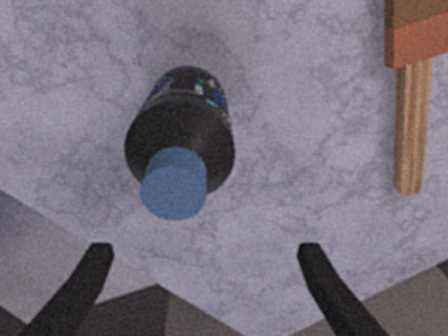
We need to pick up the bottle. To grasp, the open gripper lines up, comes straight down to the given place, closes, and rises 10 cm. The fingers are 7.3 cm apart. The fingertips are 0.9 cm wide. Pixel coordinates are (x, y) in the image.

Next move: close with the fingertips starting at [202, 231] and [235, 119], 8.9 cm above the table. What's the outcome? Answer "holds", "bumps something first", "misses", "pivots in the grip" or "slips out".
slips out
